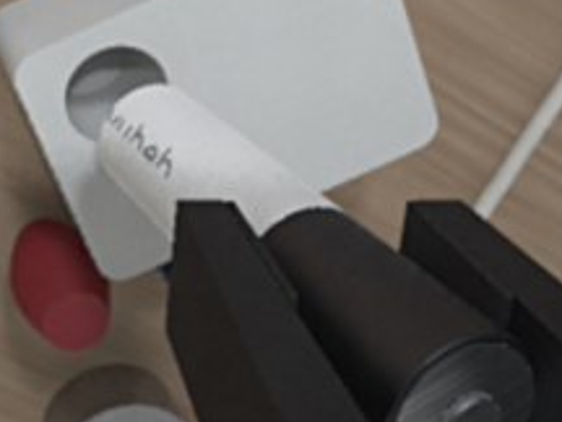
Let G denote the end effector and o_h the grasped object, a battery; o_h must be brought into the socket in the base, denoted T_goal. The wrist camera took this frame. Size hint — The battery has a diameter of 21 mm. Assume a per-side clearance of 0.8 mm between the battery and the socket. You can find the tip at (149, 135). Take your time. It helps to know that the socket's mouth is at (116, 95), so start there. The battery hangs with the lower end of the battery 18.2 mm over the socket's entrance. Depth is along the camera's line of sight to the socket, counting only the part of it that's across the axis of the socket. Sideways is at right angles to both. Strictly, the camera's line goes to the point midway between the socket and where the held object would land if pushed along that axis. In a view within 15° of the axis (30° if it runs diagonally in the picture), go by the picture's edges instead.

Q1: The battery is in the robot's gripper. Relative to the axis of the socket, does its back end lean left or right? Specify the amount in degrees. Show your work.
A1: Tip at (149, 135)
50 mm back along its center line: (336, 303)
If it were straight, that would be at (286, 313)
The difference has a component of 46.3 px right
At about 7.54 px/mm, that's 46.3 / 7.54 = 6.1 mm
Its back end leans asin(6.1 / 50) = 7° that way, so its tip points left
Answer: right, 7 degrees

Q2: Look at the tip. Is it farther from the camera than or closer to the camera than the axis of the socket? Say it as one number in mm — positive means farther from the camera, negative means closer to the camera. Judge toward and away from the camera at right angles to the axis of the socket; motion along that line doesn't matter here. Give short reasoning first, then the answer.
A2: Tip at (149, 135), socket at (116, 95)
Gap along the axis ≈ 18.2 mm
Pushed straight in, it lands at (117, 94)
Its miss has a component of 0.3 px closer to the camera
Scale that way ≈ 4.25 px/mm
Offset = 0.3 / 4.25 = 0.1 mm
Answer: -0.1
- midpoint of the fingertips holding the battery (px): (310, 267)
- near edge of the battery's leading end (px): (120, 98)
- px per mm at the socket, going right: 4.8
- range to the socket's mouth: 18.7 cm
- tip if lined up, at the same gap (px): (148, 136)
